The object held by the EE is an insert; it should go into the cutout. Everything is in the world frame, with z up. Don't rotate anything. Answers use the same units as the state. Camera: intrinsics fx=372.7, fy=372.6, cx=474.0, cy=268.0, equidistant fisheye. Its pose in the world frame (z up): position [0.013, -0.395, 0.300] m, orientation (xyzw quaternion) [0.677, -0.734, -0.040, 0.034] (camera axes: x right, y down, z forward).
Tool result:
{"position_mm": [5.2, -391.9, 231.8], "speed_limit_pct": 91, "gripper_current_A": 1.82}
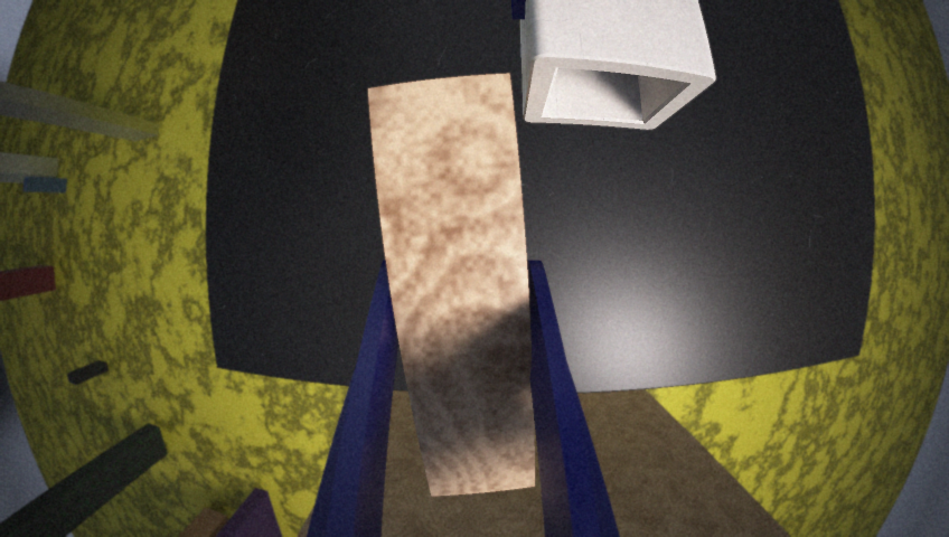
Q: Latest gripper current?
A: 1.82 A

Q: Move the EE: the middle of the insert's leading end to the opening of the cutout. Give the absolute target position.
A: [5.1, -423.7, 226.6]
